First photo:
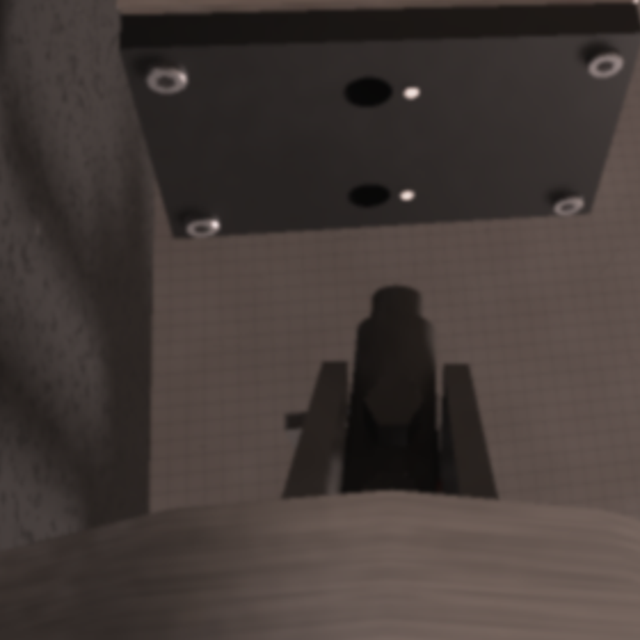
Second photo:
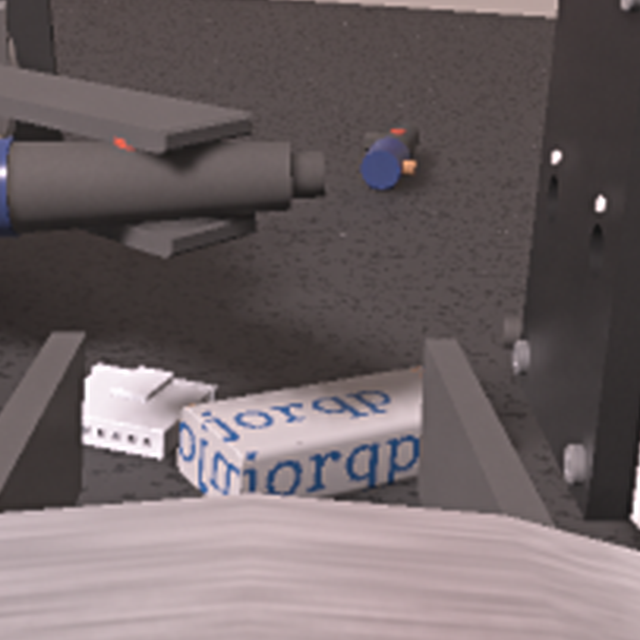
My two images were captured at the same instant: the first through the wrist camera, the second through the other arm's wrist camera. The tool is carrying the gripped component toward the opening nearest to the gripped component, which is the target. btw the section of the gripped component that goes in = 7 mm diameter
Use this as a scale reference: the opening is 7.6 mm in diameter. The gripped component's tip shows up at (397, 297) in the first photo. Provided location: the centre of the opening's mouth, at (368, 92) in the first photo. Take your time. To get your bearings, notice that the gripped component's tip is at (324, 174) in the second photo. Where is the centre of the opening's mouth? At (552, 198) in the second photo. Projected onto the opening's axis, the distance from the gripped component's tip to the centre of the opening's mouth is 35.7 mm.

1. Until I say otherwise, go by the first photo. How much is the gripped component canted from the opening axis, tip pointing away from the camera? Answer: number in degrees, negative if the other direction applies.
1

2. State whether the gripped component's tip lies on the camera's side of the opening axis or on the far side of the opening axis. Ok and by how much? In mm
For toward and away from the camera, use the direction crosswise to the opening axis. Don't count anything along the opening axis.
Far side, 0.1 mm

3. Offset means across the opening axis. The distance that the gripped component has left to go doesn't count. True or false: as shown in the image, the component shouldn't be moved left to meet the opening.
False

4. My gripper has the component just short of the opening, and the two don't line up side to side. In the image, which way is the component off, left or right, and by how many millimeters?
Right, 1.6 mm

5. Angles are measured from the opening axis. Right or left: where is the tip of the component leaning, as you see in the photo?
right

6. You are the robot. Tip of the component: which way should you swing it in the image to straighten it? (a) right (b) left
b
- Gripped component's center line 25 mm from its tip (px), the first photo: (391, 473)
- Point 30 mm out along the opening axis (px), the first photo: (382, 261)
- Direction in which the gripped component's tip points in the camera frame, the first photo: [-0.04, -0.83, 0.55]
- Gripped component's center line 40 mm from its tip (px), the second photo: (54, 186)
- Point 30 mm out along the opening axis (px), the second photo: (360, 187)
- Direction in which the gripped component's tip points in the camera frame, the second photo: [0.99, -0.04, 0.11]
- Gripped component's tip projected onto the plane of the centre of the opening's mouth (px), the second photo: (553, 188)
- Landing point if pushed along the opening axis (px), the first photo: (378, 92)
